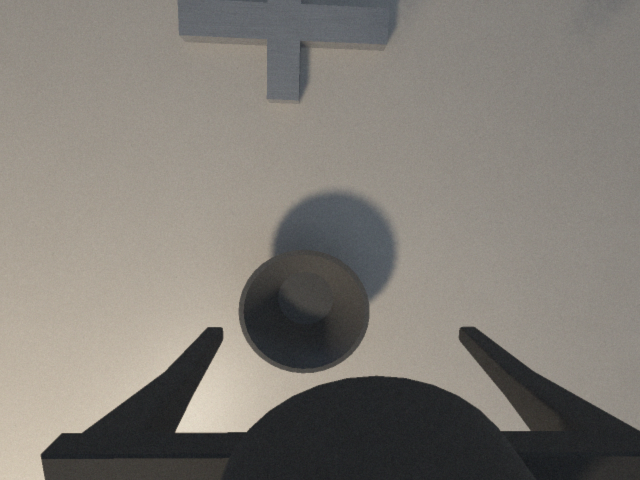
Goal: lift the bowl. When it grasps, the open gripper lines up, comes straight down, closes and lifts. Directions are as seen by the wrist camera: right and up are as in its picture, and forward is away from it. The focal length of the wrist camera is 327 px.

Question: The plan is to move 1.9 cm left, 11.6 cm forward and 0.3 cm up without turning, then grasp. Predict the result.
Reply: It's held firmly, and lifts cleanly.

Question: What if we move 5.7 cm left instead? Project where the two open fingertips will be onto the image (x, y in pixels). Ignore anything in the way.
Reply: (79, 333) and (315, 333)

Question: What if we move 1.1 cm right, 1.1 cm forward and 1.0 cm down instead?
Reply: (256, 349) and (474, 348)

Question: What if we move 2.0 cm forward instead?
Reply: (236, 320) and (440, 320)

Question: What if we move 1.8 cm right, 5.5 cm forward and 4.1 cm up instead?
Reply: (285, 231) and (450, 232)

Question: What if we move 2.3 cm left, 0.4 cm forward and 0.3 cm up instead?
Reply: (170, 322) and (399, 322)

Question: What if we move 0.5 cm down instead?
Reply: (223, 345) and (458, 345)

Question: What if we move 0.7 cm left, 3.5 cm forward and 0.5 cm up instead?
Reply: (228, 302) and (414, 302)

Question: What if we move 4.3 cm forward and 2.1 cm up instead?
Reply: (246, 270) and (423, 271)
